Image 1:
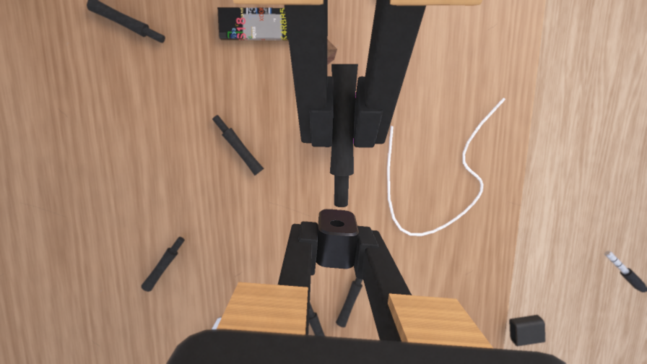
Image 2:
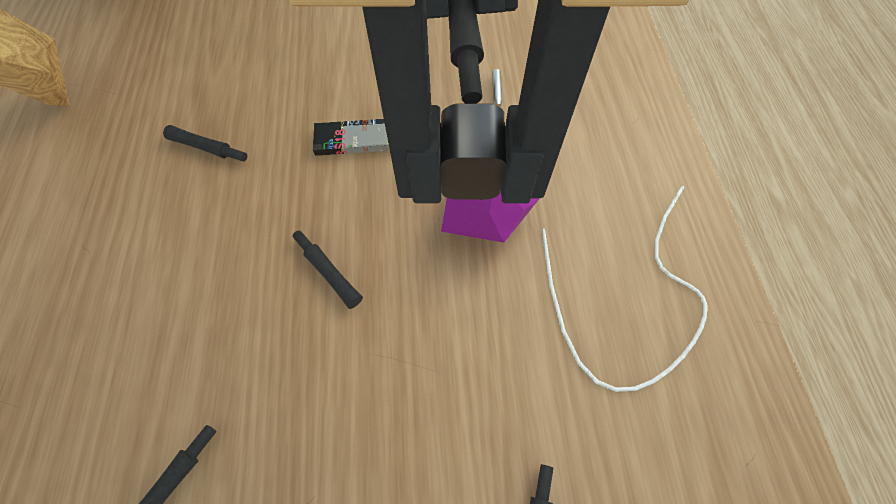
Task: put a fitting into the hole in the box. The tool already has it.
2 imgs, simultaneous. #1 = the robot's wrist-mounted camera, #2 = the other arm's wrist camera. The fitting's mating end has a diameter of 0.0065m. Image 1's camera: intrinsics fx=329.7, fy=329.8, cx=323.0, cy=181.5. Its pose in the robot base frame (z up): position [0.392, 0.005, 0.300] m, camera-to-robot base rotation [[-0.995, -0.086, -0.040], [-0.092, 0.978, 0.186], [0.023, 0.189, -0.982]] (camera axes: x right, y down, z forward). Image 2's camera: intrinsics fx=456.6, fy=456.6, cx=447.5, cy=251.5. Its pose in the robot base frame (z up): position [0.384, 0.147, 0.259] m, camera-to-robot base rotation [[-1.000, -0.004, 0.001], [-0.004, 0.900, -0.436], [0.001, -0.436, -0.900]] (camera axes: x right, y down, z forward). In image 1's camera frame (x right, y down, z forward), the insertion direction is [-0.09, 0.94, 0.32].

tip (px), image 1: (341, 204)
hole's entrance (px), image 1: (337, 223)
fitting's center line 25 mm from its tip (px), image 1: (342, 151)
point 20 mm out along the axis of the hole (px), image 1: (341, 183)
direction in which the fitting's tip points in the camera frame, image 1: [-0.01, 0.95, 0.32]
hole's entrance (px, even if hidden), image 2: (469, 122)
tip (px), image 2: (472, 98)
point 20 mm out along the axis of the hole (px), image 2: (469, 66)
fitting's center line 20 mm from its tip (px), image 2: (465, 45)
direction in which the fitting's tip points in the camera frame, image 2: [0.08, 0.95, -0.31]
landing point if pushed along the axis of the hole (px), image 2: (472, 124)
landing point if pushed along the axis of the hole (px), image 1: (338, 222)
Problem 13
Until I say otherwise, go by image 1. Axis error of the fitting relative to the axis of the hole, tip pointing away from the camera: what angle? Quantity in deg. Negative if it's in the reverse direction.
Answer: 1
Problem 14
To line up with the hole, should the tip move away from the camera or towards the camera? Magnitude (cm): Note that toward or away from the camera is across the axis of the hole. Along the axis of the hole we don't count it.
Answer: 0.11 cm towards
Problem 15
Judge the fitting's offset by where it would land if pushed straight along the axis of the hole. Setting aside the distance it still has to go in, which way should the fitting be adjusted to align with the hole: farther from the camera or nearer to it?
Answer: Nearer
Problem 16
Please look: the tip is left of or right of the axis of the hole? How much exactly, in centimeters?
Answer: 0.08 cm right
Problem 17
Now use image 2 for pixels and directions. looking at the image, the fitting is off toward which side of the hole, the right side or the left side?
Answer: the right side
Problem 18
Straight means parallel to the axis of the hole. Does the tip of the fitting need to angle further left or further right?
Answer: Further left
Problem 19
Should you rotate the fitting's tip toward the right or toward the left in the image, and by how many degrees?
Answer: Toward the left, 5°
